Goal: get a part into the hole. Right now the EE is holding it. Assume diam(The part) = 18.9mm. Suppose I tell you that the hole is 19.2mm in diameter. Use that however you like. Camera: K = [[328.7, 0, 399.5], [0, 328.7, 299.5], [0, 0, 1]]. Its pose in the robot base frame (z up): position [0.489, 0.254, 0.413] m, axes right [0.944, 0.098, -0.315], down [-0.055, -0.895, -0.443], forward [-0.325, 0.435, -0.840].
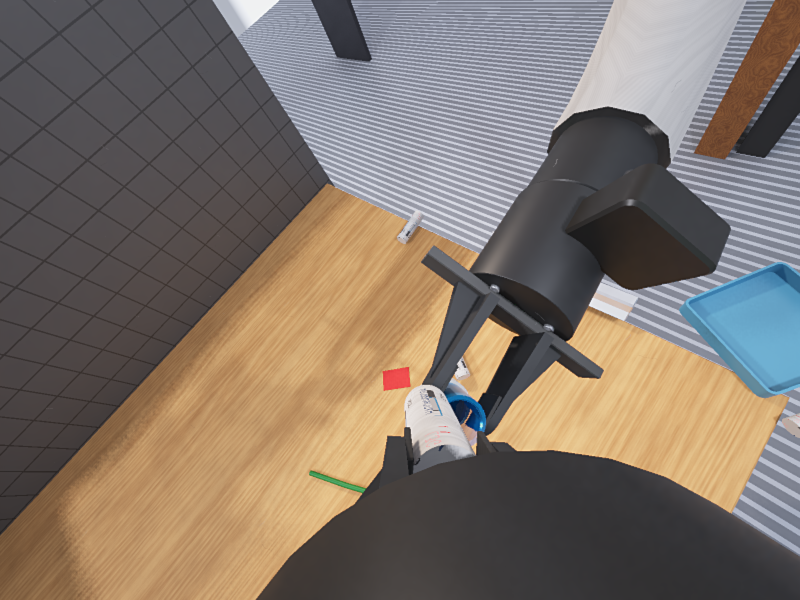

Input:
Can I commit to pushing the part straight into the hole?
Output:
No. Tilt the part's tail end 4 degrees right, pivoting on its tip. Move the part 1.52 cm right and 0.76 cm down in the image. Then guide it straight in.

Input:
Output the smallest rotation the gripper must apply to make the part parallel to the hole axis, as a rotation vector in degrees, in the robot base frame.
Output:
[-1, 4, 2]

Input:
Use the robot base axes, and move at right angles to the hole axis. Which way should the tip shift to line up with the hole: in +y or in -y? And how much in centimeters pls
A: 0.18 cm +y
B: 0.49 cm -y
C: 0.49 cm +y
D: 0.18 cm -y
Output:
B

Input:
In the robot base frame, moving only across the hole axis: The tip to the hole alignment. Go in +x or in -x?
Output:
+x

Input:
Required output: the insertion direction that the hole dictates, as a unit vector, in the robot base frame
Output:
[-0.40, 0.39, -0.83]
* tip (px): (426, 406)
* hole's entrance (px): (460, 422)
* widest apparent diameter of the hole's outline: 44 px
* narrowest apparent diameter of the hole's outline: 42 px
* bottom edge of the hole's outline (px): (460, 444)
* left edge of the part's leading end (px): (404, 406)
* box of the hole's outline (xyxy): [438, 400, 481, 444]
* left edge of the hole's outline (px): (438, 423)
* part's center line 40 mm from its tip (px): (437, 446)
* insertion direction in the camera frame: [-0.08, 0.04, 1.00]
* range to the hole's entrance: 15.7 cm
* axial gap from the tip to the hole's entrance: 0.11 cm
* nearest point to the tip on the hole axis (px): (460, 423)
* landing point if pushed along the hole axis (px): (425, 405)
